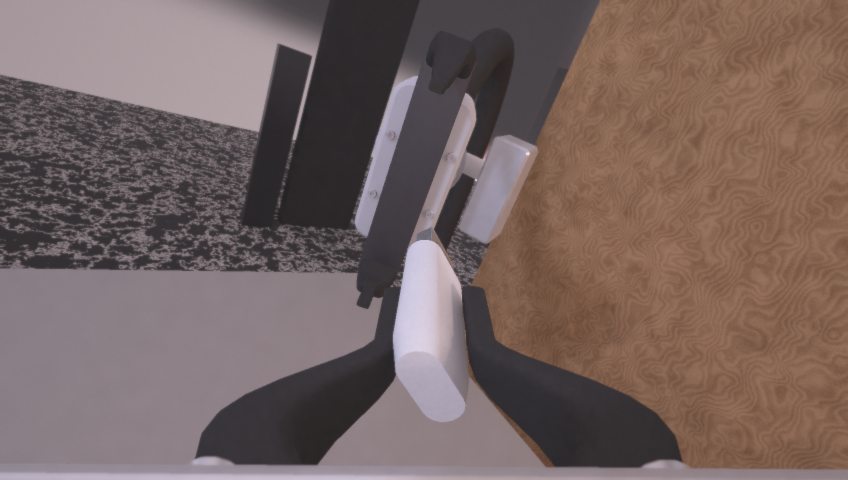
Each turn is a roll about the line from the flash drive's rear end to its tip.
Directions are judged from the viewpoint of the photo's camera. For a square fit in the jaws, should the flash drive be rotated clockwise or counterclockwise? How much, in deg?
Clockwise, 27 degrees
